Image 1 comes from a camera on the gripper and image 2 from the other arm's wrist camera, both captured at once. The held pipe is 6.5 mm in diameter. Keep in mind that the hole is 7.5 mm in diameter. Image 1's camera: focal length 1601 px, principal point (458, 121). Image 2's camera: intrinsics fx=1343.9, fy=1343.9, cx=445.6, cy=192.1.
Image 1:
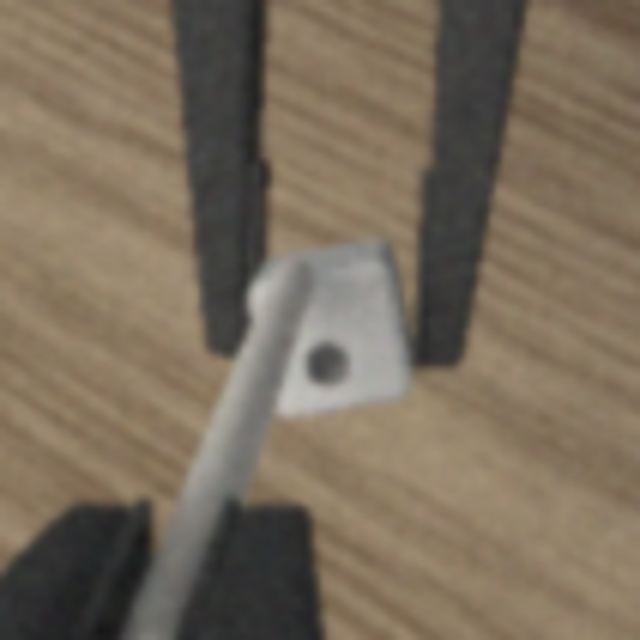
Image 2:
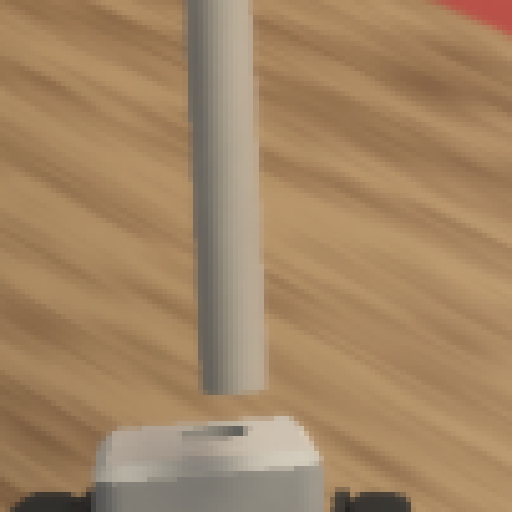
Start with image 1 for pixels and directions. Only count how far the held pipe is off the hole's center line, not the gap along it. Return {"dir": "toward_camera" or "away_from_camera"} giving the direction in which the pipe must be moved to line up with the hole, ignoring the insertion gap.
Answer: {"dir": "away_from_camera"}

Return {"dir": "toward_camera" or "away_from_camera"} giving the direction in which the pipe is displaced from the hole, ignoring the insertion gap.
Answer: {"dir": "toward_camera"}

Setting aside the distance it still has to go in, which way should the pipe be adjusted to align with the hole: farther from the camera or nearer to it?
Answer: Farther

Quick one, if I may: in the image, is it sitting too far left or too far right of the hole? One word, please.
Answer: left

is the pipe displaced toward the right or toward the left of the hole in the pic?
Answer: toward the left
